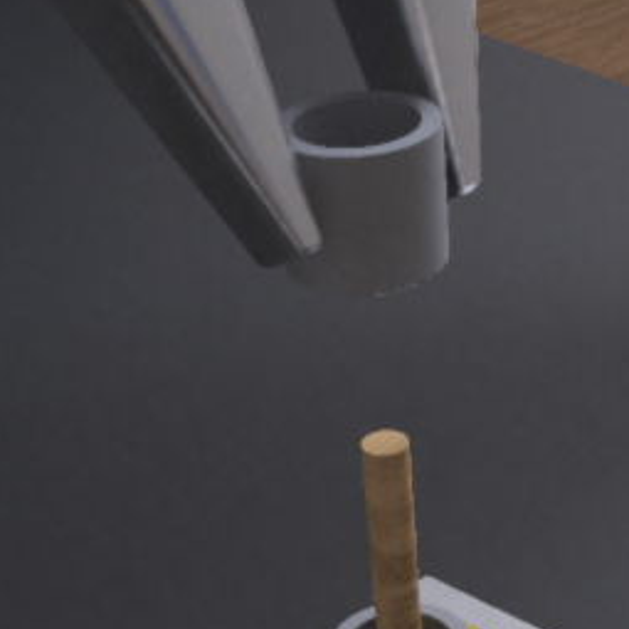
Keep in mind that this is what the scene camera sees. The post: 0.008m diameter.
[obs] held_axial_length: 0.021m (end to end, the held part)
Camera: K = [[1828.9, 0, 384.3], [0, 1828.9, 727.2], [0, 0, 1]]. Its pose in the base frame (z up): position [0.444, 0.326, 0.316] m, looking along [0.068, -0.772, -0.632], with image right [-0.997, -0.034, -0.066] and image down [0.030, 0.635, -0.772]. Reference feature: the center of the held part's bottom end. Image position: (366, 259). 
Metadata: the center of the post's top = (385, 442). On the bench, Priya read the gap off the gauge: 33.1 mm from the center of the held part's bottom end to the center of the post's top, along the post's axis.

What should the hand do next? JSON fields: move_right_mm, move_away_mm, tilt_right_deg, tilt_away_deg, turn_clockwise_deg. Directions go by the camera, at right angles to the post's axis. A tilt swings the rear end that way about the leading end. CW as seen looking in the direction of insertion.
{"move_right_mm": 0.6, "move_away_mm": 1.2, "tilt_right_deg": 0, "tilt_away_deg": 0, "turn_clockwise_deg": 0}
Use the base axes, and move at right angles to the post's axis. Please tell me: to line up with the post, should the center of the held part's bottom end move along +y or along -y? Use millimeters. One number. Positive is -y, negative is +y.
1.2
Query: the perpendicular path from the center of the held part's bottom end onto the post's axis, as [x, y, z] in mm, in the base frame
[-0.6, -1.2, 0.0]
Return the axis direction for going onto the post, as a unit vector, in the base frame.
[0.00, 0.00, -1.00]
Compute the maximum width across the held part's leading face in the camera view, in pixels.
164
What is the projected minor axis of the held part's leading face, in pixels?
71
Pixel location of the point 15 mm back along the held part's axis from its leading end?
(359, 165)
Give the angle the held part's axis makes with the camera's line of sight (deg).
65
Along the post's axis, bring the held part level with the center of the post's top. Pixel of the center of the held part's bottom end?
(381, 446)
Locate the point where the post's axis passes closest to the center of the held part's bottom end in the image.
(370, 255)
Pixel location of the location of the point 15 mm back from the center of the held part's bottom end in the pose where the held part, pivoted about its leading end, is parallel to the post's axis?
(359, 165)
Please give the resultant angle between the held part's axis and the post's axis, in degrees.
0
